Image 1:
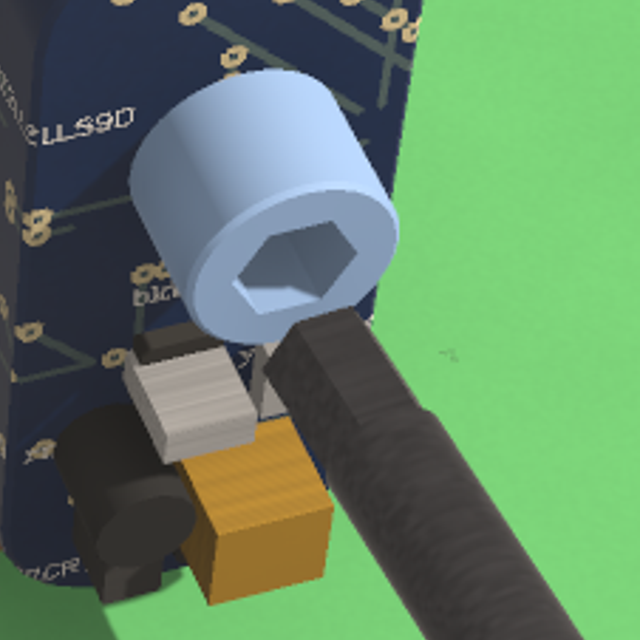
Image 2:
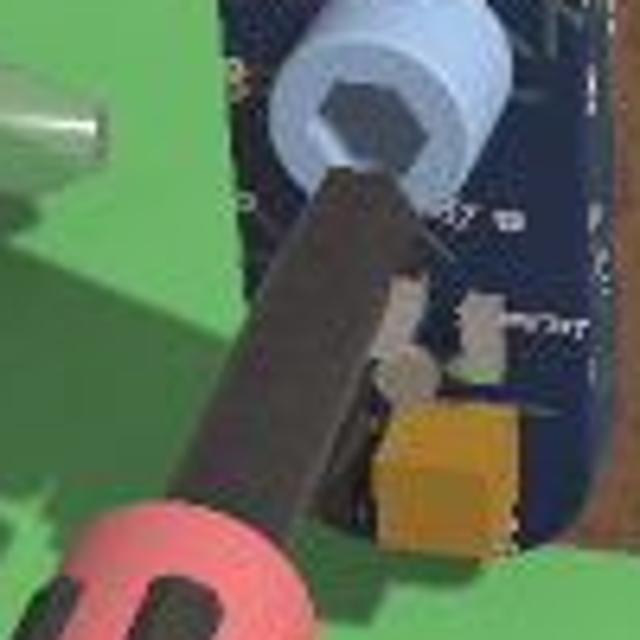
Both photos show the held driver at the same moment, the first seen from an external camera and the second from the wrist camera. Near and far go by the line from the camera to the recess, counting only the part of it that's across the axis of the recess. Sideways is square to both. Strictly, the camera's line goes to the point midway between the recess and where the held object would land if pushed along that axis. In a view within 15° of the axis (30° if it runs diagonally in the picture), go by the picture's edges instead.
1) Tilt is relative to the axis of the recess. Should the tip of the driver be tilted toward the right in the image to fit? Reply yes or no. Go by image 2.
yes
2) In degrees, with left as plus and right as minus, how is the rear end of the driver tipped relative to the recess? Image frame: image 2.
-3°
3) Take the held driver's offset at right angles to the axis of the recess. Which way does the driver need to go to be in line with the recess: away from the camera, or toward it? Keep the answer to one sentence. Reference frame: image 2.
It needs to go toward the camera.
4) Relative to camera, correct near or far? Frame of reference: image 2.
Near
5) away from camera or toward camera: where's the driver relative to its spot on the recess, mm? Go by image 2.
away from camera, 3.4 mm
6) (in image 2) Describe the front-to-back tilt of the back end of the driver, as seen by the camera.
Leaning toward the camera
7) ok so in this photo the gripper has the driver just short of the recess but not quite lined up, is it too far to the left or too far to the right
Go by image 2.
too far to the right
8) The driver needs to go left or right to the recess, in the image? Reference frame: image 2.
Left
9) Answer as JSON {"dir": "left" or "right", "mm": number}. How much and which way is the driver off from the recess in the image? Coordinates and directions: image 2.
{"dir": "right", "mm": 2.4}
